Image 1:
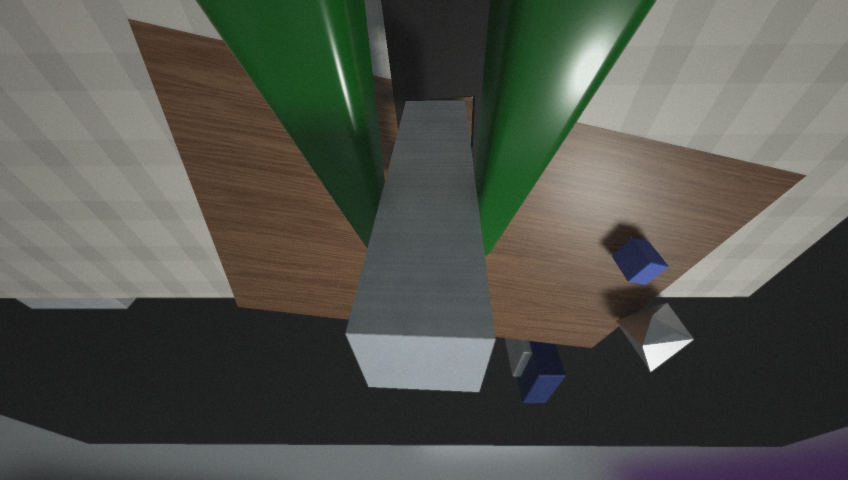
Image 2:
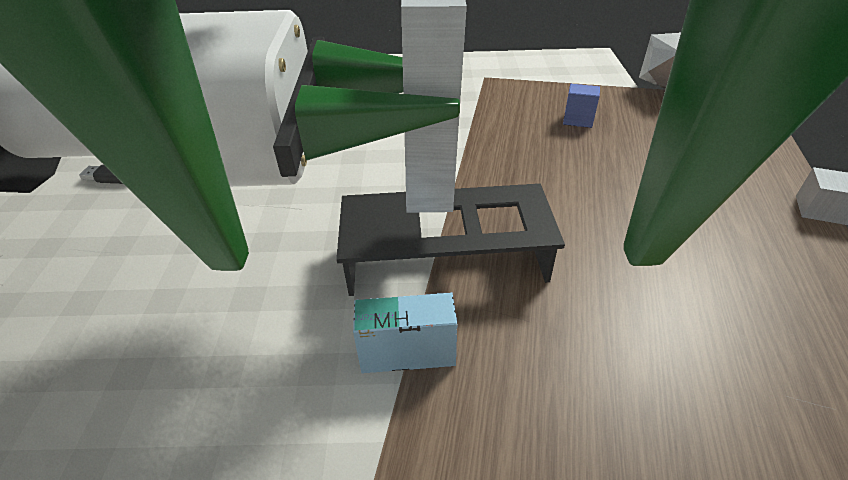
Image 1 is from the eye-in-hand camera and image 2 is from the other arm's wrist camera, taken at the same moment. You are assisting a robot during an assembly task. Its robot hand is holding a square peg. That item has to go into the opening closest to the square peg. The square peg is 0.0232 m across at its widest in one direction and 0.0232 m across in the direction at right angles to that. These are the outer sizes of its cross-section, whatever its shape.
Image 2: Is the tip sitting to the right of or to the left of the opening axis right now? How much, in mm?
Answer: Left, 6.7 mm

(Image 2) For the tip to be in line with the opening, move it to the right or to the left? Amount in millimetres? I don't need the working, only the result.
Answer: Right, 6.7 mm

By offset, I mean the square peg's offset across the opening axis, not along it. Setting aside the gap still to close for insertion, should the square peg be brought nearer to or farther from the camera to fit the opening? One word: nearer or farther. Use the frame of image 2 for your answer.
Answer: farther

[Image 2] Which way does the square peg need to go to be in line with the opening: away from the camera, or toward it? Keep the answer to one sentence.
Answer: It needs to go away from the camera.

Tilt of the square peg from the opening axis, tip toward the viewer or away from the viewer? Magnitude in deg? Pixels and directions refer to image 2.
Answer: Away, 3 degrees

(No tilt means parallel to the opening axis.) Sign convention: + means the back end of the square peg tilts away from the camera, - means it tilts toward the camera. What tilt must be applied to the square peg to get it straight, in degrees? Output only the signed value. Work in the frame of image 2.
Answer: +3
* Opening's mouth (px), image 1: (448, 124)
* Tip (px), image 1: (435, 129)
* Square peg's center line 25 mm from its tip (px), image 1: (433, 159)
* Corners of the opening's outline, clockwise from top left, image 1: (422, 100), (473, 97), (471, 146), (425, 148)
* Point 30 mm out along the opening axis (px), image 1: (451, 152)
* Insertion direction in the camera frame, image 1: [0.01, -0.68, 0.73]
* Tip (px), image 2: (429, 197)
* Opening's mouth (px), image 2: (441, 220)
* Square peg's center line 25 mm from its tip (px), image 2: (429, 157)
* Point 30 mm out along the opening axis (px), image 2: (441, 176)
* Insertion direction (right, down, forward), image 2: [0.02, 0.73, 0.68]
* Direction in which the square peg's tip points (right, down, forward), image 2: [-0.01, 0.70, 0.72]
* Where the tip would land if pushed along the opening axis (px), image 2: (429, 229)
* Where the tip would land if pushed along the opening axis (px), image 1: (434, 110)

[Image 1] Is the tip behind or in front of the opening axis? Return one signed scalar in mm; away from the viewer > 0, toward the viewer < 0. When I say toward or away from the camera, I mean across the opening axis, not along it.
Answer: -7.6

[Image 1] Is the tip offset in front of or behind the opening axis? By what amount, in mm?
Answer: In front, 7.6 mm
